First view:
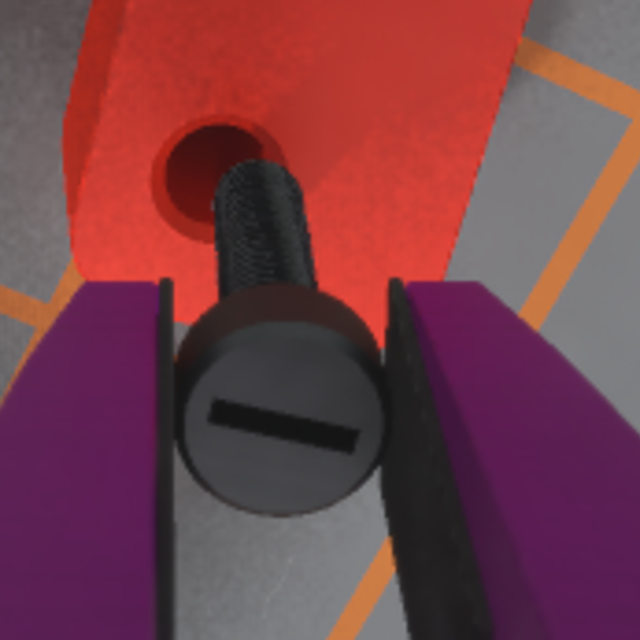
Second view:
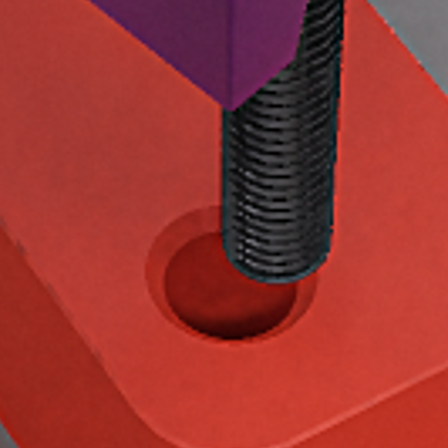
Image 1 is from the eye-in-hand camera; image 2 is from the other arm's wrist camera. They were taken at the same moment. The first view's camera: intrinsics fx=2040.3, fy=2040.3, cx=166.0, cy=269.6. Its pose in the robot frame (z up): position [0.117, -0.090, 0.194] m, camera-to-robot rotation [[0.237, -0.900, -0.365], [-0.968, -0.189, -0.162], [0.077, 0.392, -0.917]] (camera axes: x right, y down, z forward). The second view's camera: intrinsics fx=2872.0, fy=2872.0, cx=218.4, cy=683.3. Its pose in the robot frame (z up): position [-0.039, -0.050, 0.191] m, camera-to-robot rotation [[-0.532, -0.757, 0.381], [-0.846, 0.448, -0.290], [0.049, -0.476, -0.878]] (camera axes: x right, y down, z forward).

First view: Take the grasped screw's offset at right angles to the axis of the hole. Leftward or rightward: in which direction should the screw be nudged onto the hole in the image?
Leftward
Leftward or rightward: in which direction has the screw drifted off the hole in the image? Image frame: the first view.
Rightward
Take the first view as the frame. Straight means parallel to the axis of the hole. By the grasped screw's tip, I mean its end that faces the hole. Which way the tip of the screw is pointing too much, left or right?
It points too much to the right.
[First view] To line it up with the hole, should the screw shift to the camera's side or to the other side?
the camera's side
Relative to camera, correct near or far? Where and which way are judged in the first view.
Near
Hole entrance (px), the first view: (219, 180)
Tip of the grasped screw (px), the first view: (257, 199)
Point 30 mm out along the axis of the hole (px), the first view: (259, 321)
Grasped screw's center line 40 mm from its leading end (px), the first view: (281, 408)
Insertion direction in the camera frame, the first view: [-0.08, -0.39, 0.92]
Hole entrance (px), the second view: (231, 273)
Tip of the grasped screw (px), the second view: (276, 240)
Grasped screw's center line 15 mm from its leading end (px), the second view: (279, 110)
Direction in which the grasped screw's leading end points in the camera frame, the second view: [0.00, 0.43, 0.90]
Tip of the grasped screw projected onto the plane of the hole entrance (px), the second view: (274, 257)
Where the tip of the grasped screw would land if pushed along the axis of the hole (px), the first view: (255, 191)
